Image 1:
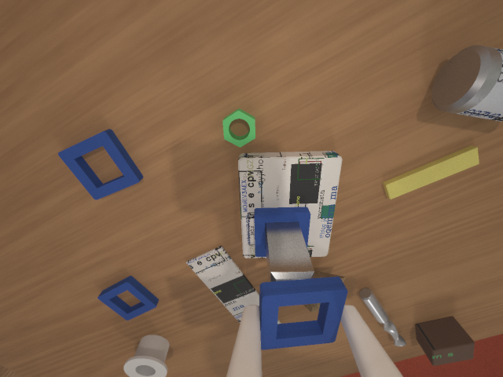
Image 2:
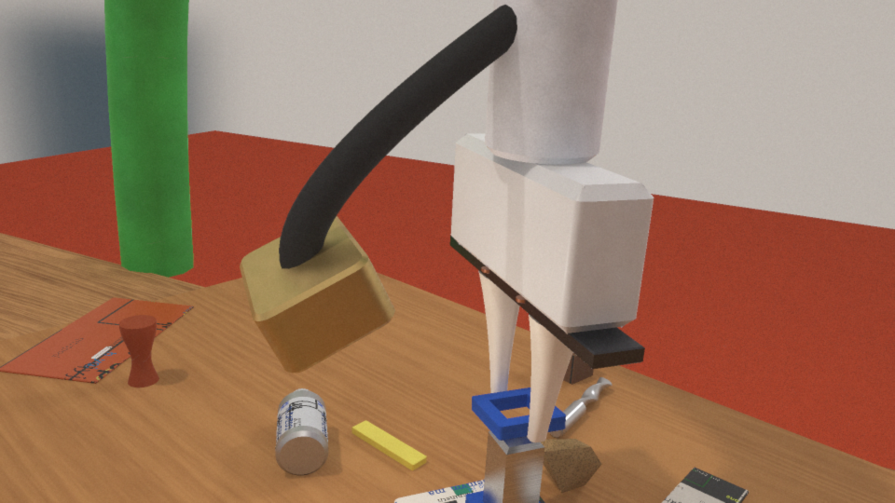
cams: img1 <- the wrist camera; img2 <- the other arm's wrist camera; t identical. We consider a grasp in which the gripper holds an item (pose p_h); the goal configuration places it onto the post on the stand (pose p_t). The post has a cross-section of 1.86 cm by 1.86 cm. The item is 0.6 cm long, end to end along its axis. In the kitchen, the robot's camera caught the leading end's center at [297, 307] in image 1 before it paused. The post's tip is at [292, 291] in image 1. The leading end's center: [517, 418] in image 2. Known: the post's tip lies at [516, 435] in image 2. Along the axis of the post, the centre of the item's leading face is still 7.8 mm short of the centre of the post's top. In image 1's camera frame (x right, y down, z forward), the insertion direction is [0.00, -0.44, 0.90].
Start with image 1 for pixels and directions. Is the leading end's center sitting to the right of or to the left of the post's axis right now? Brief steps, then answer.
Leading end at [297, 307], post at [292, 291]
Gap along the axis ≈ 7.8 mm
Pushed straight on, it lands at [294, 291]
Its miss has a component of 1.8 px to the right
Scale that way ≈ 2.3 px/mm
Offset = 1.8 / 2.3 = 0.8 mm
=> right

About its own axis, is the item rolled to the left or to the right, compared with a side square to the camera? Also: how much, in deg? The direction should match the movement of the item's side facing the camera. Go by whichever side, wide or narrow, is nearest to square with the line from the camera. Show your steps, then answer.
Across its leading end, its midline runs from [259, 310] to [334, 303]
Square to the camera, that would run from [260, 317] to [334, 296]
So it's rolled about 17° to the right
=> 17° right

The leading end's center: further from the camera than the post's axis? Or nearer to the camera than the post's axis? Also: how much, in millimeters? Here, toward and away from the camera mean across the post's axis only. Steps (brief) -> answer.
Image 1: leading end at [297, 307], post at [292, 291]
Image 2: leading end at [517, 418], post at [516, 435]
Let g be the gap along the axis, d the offset away from image 1's camera, and s the offset to the right in image 1
s ≈ 0.8 mm
In image 1 it looks 6.1 mm out along the axis: 0.77 g + 0.64 d = 6.1
In image 2 it looks -0.4 mm across the axis (right is positive): 0.75 d - 0.66 s = -0.4
Solving: g = 7.8 mm, d = 0.2 mm
=> 0.2 mm further

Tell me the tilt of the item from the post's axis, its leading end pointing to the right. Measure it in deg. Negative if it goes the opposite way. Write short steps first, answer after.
Leading end at [297, 307]
10 mm back along its center line: [304, 331]
If it were straight, that would be at [302, 331]
The difference has a component of 2.6 px to the right
At about 2.73 px/mm, that's 2.6 / 2.73 = 1.0 mm
Its back end leans asin(1.0 / 10) = 6° that way, so its leading end points to the left
=> -6
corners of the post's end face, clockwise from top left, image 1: [275, 279], [310, 278], [307, 302], [275, 302]
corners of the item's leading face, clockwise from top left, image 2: [470, 409], [532, 399], [566, 429], [499, 441]
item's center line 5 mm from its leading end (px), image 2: [517, 408]
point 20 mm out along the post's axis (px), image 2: [520, 395]
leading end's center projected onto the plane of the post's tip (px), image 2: [515, 434]

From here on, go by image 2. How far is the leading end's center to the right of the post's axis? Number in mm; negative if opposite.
-0.4
